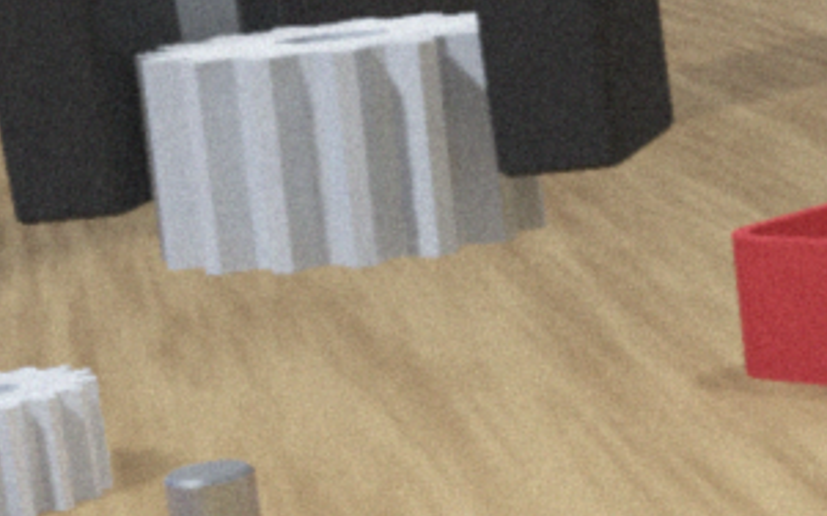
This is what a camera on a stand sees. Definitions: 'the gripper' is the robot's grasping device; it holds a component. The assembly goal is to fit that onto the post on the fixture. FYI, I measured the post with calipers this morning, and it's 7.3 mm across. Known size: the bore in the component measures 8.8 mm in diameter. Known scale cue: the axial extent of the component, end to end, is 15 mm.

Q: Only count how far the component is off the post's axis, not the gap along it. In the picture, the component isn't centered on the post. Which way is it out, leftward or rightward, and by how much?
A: Rightward, 14 mm
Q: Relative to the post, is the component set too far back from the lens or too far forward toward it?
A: Too far forward toward the lens, 6 mm.
